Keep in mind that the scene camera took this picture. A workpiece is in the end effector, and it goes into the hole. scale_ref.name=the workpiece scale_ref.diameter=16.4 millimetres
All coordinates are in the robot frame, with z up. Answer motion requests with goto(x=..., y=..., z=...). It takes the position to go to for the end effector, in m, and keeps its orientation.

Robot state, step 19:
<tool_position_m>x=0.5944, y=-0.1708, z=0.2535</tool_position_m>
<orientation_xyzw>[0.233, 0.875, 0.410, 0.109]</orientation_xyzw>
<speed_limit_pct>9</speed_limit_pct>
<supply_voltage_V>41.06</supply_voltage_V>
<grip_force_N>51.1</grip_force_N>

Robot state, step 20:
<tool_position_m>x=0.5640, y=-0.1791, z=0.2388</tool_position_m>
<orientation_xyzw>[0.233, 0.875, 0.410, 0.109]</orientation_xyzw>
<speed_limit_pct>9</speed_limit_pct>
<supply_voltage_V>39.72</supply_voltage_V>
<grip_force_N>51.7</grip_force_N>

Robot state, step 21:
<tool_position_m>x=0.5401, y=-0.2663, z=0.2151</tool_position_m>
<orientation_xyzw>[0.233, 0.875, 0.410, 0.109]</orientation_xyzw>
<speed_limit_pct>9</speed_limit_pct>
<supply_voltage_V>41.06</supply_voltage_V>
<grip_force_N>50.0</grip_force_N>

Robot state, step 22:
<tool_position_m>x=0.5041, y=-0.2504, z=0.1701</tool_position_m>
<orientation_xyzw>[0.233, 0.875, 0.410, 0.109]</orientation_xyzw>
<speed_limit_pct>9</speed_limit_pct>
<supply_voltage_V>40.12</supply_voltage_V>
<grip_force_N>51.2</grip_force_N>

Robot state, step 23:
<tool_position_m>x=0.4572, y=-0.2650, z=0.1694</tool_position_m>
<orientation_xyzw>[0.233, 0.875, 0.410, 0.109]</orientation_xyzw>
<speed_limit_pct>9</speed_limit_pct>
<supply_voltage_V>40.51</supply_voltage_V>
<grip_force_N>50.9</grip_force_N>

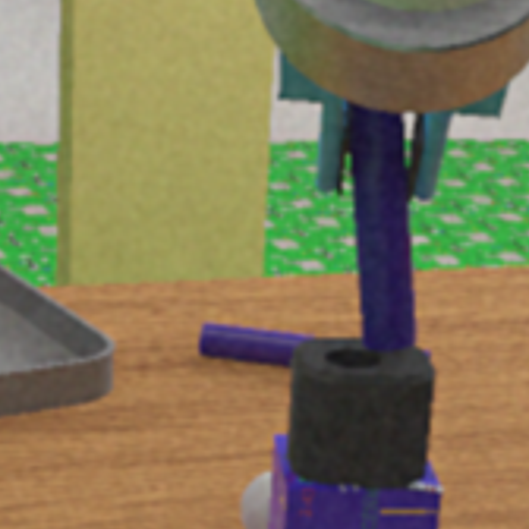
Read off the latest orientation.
[0.233, 0.875, 0.410, 0.109]
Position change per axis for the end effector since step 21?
x=-0.0829, y=0.0013, z=-0.0457
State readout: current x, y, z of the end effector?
x=0.4572, y=-0.2650, z=0.1694
